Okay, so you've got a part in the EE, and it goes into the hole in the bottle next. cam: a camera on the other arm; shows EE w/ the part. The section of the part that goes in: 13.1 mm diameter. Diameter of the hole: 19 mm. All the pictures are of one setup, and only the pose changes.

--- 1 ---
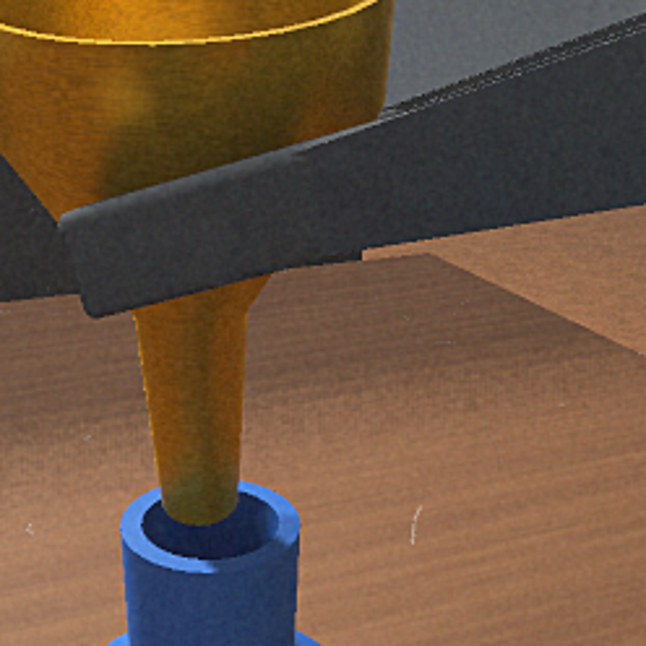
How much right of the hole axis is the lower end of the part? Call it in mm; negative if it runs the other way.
-1.4

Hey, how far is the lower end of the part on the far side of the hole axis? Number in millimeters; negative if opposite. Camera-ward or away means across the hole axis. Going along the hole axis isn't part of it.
1.4

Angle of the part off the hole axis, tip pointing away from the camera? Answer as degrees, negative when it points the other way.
13

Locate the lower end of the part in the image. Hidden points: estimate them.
(199, 498)

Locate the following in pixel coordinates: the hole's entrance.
(210, 521)

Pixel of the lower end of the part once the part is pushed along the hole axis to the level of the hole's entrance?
(200, 516)

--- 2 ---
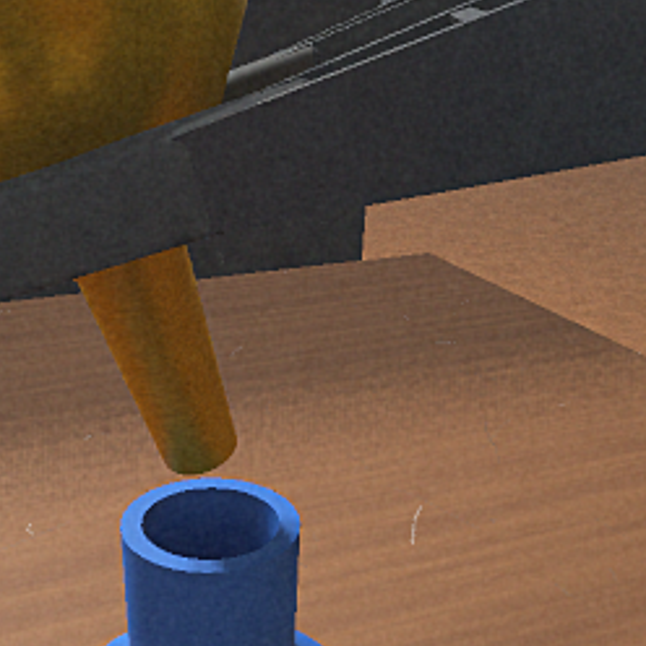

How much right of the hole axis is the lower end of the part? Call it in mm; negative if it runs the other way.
-1.3

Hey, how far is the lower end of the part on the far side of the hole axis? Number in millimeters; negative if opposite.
4.2

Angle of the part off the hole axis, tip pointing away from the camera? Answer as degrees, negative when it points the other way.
15

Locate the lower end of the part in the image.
(199, 447)

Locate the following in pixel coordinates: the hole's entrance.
(210, 521)

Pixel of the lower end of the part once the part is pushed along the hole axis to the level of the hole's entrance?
(200, 506)

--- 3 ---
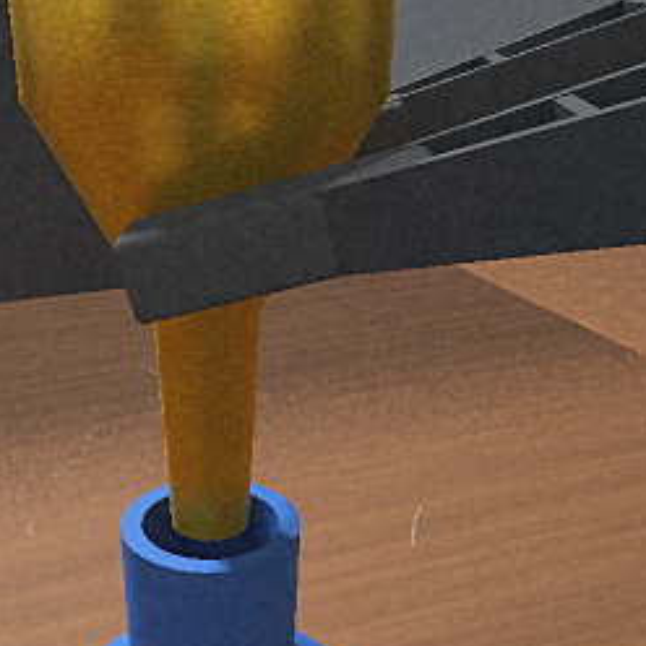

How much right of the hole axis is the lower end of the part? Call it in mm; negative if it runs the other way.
0.0

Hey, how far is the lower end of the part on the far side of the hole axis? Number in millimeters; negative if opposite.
0.0

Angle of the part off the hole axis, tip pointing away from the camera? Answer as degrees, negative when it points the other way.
0

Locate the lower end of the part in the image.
(210, 520)

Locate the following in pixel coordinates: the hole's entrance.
(210, 521)

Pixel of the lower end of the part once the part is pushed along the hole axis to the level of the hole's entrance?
(210, 521)
